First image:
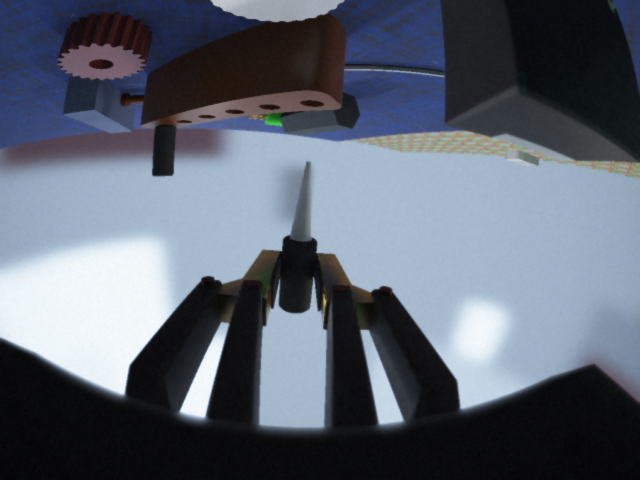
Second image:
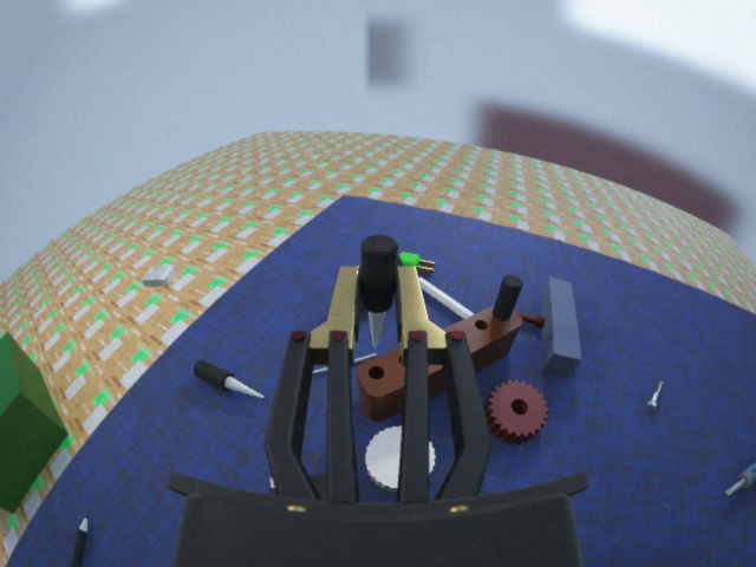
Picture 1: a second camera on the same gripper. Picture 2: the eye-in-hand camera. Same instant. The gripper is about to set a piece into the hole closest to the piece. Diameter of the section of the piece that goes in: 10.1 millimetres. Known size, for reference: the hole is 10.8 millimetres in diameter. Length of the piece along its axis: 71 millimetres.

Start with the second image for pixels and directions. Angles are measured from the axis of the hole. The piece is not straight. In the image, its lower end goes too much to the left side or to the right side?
left
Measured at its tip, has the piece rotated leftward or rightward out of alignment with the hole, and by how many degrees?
Leftward, 2°
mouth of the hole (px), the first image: (312, 103)
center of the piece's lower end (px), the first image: (308, 161)
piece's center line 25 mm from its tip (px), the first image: (302, 216)
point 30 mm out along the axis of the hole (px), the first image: (306, 168)
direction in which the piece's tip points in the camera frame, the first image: [0.11, -0.96, -0.24]
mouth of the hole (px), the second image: (376, 372)
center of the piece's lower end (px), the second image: (375, 346)
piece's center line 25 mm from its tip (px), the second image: (376, 317)
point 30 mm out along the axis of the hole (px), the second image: (376, 344)
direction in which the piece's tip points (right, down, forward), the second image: [-0.03, 0.77, 0.63]
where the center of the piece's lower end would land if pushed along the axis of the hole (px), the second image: (375, 371)
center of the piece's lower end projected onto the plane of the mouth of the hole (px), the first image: (313, 104)
